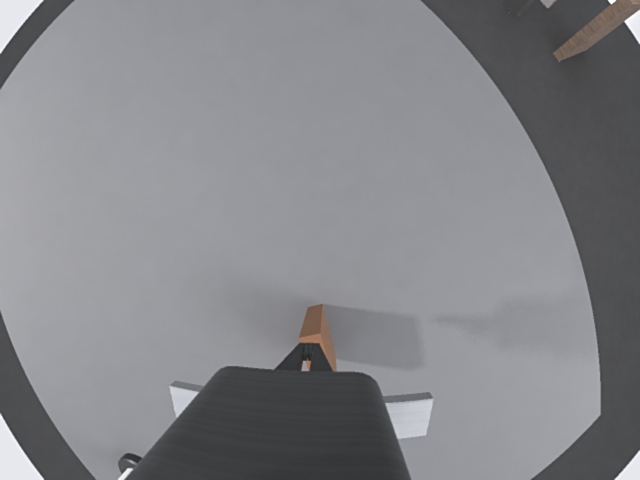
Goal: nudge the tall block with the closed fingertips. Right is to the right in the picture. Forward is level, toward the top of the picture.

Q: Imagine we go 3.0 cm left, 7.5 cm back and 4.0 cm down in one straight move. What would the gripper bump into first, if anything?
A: Nothing
